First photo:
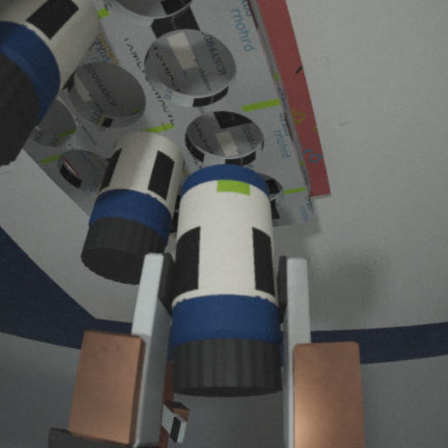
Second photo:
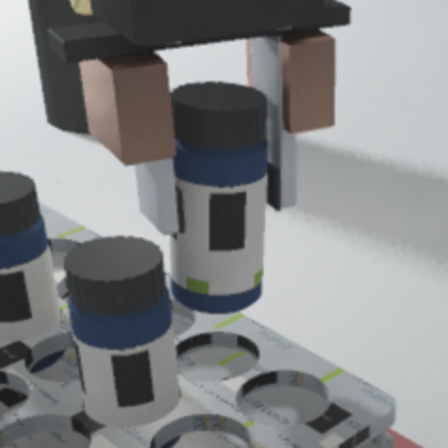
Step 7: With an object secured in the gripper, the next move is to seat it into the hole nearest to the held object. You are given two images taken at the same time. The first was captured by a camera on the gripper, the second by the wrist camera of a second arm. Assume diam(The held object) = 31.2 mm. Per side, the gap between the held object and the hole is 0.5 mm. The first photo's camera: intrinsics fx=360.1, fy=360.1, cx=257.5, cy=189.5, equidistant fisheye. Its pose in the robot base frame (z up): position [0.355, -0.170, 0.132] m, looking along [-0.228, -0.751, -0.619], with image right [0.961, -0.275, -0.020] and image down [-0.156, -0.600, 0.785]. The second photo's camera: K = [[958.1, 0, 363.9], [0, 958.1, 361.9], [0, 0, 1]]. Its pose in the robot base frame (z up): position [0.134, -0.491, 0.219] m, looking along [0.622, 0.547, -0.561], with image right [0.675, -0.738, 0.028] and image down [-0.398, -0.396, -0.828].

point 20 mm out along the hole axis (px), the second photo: (211, 307)
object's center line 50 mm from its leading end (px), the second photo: (218, 156)

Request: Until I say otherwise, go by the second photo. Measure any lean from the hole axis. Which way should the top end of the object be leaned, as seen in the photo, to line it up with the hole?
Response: Left

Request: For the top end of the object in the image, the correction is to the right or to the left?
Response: left
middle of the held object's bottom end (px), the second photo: (216, 294)
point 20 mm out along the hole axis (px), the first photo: (219, 180)

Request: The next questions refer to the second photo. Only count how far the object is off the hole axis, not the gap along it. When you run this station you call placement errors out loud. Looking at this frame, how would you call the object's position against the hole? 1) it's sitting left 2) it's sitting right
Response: 2

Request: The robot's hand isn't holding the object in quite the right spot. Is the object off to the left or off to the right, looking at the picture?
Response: It's off to the right.
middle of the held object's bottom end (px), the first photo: (225, 189)
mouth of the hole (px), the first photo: (224, 141)
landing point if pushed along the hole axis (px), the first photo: (230, 142)
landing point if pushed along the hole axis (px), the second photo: (220, 353)

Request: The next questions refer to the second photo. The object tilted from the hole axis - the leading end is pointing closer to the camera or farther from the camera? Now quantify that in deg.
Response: closer, 1°
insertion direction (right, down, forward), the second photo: [-0.03, 0.83, 0.56]
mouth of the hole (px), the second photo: (214, 355)
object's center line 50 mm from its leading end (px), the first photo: (225, 326)

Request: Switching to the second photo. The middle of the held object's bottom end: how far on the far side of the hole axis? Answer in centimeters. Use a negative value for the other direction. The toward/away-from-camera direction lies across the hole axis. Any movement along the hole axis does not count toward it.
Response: +0.09

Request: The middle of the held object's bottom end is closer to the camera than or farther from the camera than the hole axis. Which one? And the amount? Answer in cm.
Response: farther, 0.09 cm
